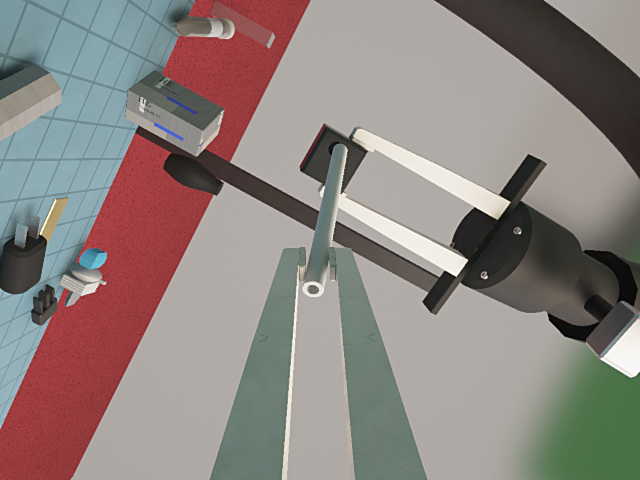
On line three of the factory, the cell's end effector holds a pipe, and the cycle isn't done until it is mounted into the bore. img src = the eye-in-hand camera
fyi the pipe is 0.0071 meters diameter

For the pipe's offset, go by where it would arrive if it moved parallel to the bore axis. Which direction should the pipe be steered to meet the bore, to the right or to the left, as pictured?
It should be steered to the left.
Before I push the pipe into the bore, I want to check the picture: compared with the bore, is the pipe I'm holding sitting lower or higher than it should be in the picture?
higher
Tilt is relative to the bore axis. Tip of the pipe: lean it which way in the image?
Left
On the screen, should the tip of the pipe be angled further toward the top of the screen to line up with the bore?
No
